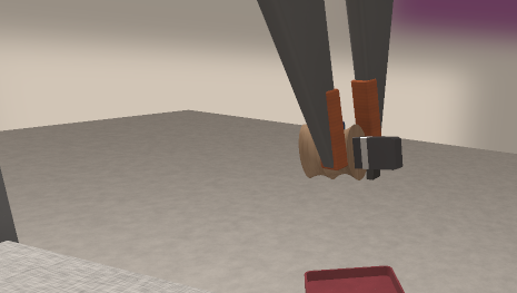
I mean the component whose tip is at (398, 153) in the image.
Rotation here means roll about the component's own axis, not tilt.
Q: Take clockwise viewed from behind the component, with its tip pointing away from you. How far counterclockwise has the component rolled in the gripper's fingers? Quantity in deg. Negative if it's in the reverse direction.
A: 9
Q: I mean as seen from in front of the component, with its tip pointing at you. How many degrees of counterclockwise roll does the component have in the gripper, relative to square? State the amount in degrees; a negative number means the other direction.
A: -9
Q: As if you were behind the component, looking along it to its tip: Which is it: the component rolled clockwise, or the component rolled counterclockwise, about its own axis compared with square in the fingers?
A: counterclockwise
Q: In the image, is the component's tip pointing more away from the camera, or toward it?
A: toward
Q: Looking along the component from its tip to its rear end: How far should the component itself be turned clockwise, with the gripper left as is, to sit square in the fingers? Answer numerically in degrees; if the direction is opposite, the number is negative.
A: -9
